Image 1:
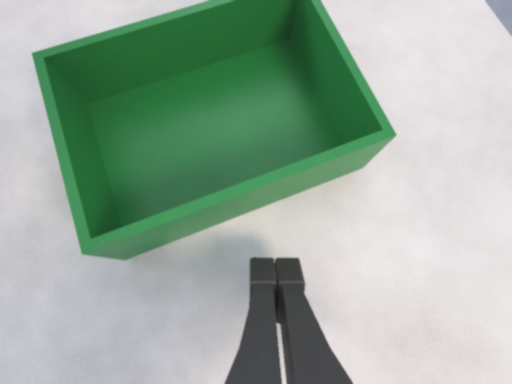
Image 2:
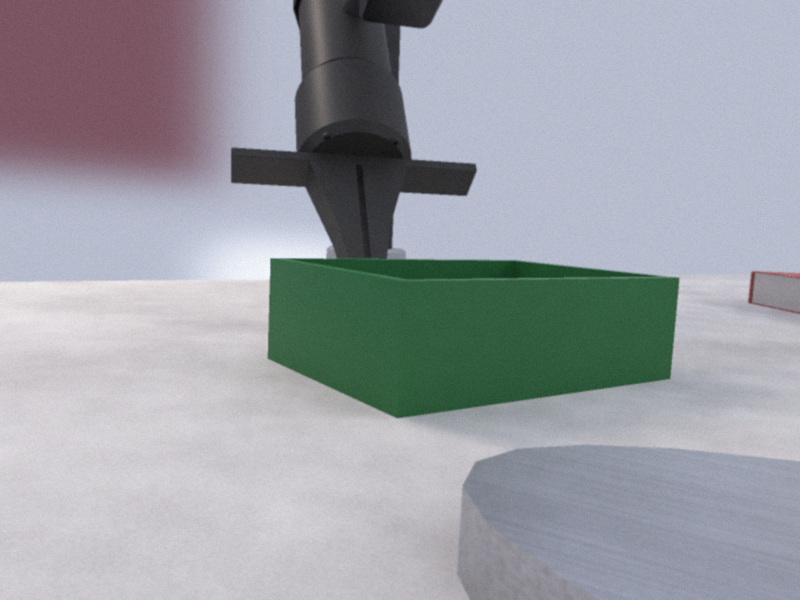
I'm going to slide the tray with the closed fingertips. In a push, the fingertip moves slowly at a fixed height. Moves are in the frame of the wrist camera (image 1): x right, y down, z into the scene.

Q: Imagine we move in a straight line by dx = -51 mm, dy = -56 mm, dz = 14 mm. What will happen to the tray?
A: It slides, and turns clockwise by about 35° (seen from above).
